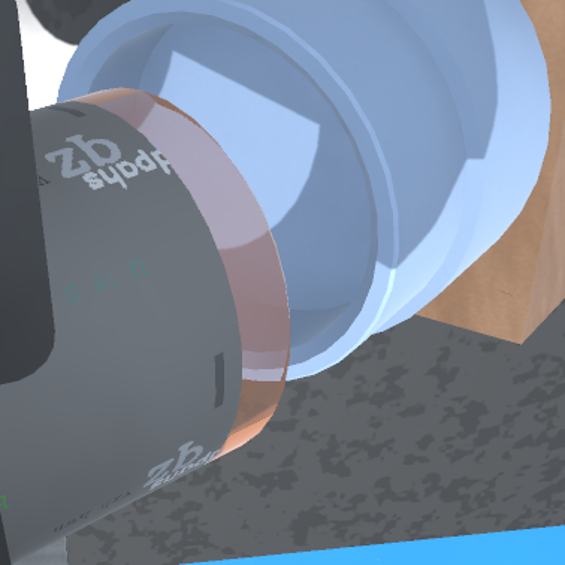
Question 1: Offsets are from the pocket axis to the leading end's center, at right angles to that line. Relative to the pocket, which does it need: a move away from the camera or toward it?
away

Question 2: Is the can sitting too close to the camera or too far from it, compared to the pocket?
Too close

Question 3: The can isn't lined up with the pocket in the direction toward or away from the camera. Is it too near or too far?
Too near

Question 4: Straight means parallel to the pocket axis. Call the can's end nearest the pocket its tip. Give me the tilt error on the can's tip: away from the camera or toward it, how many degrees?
Toward the camera, 5.0°

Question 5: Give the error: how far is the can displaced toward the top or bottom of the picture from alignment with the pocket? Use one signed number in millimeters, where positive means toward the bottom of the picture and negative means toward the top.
+4.8 mm

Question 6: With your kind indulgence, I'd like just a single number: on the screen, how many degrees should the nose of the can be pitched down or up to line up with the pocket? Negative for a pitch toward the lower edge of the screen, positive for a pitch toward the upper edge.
+10.6°
